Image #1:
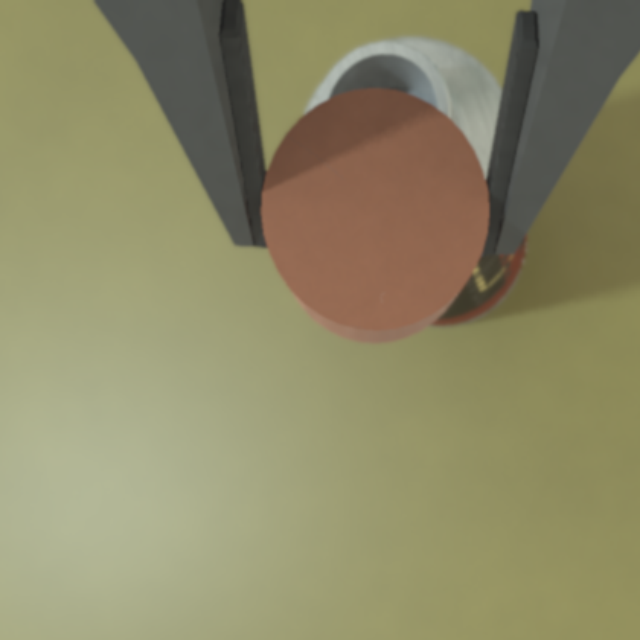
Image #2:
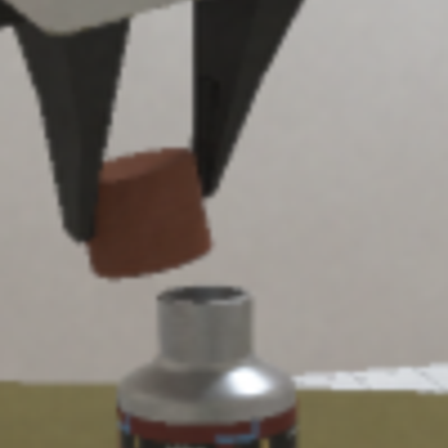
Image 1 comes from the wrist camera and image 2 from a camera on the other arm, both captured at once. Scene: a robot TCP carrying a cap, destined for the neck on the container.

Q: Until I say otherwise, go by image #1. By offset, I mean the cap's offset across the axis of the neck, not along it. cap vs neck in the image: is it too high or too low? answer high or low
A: low

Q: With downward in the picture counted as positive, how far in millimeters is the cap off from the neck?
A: +19 mm

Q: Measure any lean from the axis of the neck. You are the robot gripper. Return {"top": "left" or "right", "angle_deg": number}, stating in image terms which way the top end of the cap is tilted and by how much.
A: {"top": "right", "angle_deg": 11.3}

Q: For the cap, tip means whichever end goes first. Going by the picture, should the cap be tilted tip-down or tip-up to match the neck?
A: tip-down

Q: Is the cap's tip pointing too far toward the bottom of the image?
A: No

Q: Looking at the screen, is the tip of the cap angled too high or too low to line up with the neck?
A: Too high
